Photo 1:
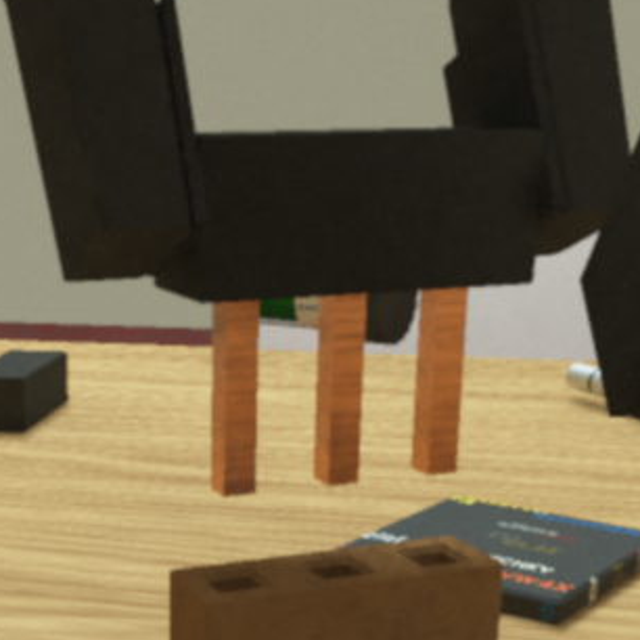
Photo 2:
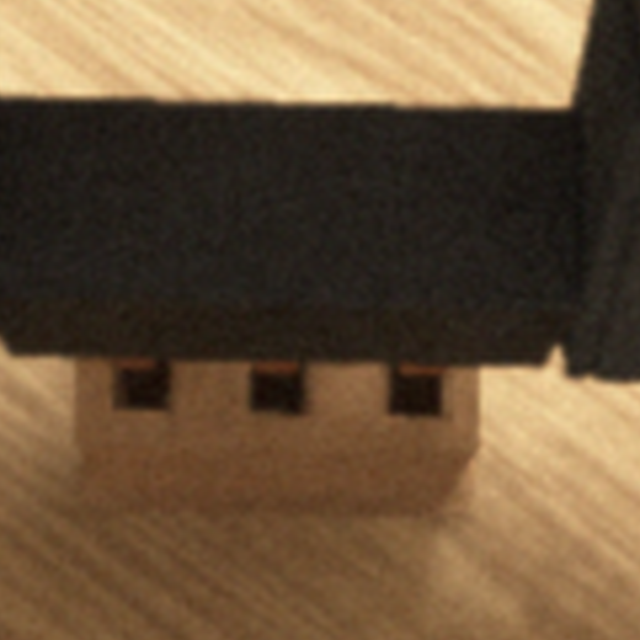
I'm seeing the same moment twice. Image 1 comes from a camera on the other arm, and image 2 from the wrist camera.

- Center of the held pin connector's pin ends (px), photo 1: [335, 480]
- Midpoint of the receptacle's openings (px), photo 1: [337, 567]
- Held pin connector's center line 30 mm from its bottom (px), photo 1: [346, 194]
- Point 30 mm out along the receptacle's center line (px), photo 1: [346, 290]
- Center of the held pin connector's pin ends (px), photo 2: [276, 348]
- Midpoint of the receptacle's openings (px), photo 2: [277, 384]
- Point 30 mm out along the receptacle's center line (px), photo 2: [280, 282]
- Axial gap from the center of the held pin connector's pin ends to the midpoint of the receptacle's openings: 9.7 mm
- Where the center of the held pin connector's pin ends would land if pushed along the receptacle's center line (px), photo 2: [275, 377]
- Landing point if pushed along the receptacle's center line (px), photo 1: [332, 565]
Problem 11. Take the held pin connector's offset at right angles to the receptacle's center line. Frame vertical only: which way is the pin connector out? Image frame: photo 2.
Toward the top
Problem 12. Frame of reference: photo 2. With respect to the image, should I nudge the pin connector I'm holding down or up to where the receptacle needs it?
down
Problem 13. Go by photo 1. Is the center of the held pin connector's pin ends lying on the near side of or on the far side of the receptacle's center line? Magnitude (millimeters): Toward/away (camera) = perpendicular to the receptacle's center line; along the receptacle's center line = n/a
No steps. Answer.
Far side, 0.5 mm
